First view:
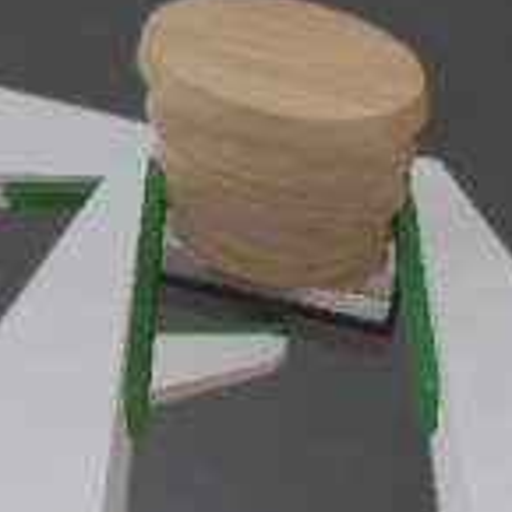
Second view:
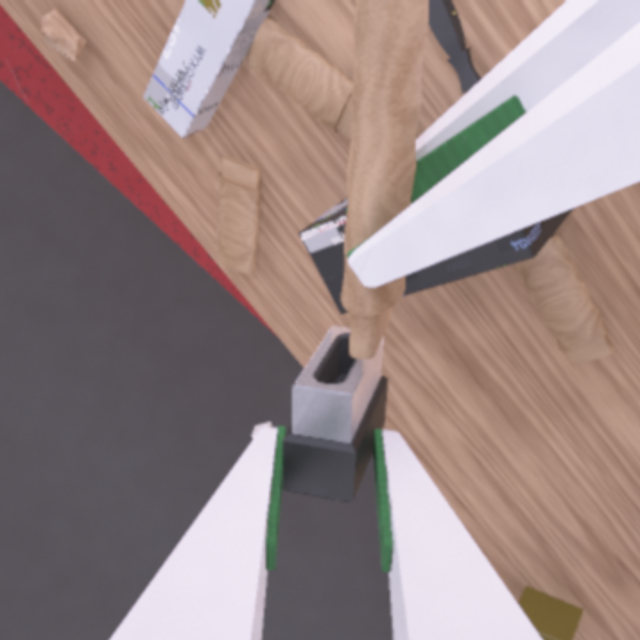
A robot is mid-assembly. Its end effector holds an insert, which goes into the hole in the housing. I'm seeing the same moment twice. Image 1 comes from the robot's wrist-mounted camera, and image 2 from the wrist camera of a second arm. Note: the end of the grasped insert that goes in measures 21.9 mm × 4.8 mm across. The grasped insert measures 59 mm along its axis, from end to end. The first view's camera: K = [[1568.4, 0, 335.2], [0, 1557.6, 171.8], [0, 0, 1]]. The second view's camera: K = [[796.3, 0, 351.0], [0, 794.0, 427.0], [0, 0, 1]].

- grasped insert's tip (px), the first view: [276, 260]
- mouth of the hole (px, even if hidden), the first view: [285, 229]
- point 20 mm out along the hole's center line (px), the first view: [288, 174]
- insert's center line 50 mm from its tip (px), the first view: [282, 98]
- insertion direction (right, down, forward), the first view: [-0.05, 0.34, 0.94]
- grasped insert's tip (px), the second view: [371, 336]
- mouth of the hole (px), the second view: [341, 356]
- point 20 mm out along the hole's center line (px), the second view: [345, 259]
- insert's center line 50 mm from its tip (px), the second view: [389, 52]
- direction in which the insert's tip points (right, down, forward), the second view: [-0.05, 0.85, 0.52]
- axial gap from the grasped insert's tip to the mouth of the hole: 5.3 mm
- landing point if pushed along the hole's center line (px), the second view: [369, 360]
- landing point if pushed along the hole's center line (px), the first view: [276, 273]

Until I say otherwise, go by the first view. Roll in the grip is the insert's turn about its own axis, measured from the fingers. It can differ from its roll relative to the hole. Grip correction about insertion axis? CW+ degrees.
-13.0°

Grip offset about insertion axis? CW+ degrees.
+13.0°

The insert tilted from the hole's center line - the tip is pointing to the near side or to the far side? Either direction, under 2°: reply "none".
none

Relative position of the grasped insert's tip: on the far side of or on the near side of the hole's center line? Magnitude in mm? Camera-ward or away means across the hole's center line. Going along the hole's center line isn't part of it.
near side, 5.5 mm

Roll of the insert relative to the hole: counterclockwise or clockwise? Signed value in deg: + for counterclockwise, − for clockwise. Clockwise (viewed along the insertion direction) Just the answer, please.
1.2
